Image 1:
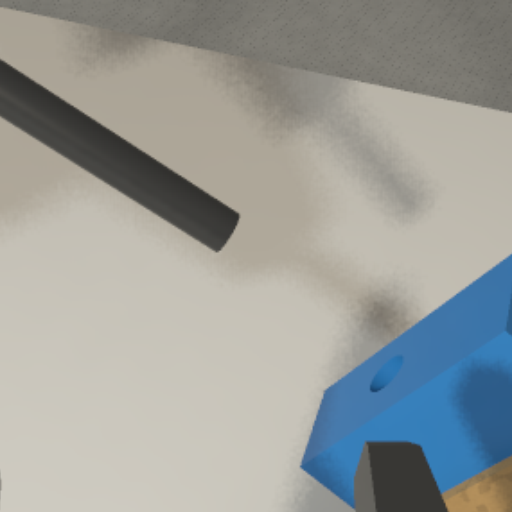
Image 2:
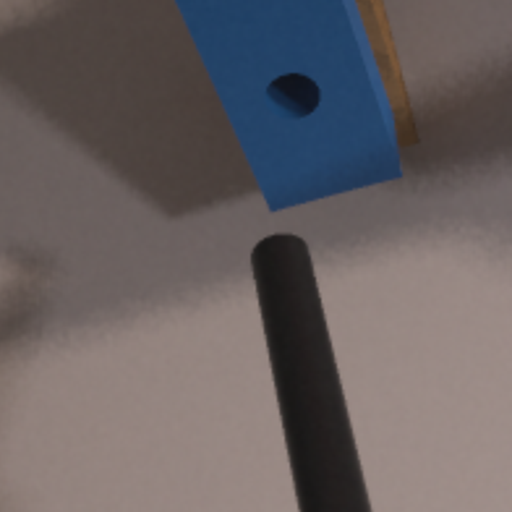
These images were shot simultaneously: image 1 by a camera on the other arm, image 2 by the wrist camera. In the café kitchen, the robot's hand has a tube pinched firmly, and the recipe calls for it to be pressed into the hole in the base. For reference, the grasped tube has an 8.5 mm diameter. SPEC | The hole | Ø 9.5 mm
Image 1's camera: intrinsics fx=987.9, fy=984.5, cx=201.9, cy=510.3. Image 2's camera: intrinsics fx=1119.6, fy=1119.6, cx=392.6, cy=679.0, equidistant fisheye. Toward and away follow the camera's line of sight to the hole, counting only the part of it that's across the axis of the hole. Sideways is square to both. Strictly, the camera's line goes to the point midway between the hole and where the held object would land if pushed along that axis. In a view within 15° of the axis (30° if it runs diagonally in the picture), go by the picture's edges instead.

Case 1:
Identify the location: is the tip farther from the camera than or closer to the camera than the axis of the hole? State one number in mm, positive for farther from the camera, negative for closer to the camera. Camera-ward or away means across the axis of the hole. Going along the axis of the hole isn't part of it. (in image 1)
3.0
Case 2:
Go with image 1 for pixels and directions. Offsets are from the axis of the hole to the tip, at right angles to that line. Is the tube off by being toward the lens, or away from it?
Away from the lens, 3.0 mm.
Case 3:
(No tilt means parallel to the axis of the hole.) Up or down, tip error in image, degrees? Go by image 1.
Up 7°
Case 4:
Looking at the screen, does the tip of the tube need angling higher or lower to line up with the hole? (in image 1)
Lower
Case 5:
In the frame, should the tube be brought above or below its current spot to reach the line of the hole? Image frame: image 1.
Below
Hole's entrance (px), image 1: (386, 373)
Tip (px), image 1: (227, 233)
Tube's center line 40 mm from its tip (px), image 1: (43, 115)
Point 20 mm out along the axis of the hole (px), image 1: (314, 312)
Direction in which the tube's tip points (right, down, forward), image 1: [0.84, 0.45, 0.30]
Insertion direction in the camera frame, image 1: [0.77, 0.56, 0.30]
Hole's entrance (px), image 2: (292, 96)
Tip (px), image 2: (279, 255)
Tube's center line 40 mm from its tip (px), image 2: (326, 469)
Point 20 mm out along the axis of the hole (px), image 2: (294, 159)
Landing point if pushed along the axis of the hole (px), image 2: (278, 106)
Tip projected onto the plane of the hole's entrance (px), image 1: (385, 366)
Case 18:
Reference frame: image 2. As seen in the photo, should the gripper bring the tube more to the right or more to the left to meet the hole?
It should bring it more to the right.
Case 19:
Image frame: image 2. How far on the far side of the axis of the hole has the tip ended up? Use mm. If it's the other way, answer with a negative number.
1.9
